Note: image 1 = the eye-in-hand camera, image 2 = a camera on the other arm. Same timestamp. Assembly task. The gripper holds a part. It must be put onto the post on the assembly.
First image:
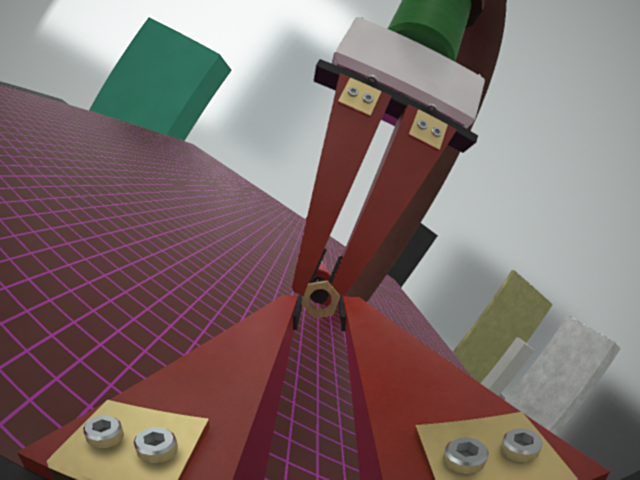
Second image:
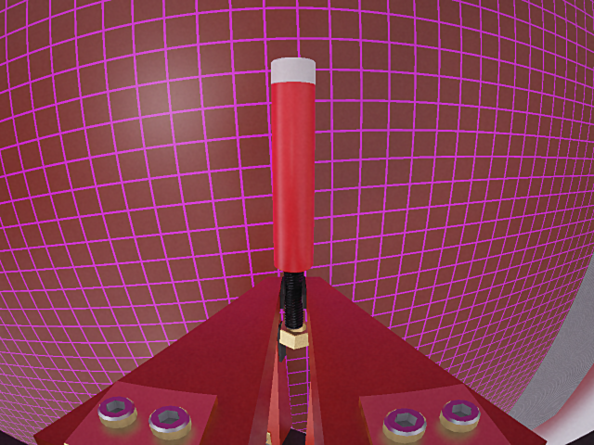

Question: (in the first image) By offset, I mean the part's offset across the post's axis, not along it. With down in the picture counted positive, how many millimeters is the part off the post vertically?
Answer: 1 mm
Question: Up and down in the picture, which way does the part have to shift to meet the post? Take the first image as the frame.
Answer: Up
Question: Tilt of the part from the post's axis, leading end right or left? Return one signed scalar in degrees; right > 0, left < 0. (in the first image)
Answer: 3
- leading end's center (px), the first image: (320, 298)
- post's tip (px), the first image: (319, 294)
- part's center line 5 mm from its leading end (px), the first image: (320, 299)
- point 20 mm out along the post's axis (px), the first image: (321, 303)
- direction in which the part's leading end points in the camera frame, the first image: [0.01, 0.05, 1.00]
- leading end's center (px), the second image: (296, 326)
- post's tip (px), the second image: (293, 324)
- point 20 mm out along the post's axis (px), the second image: (294, 360)
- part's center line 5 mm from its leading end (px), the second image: (295, 335)
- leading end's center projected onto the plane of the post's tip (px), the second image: (296, 323)
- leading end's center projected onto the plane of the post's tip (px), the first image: (320, 297)
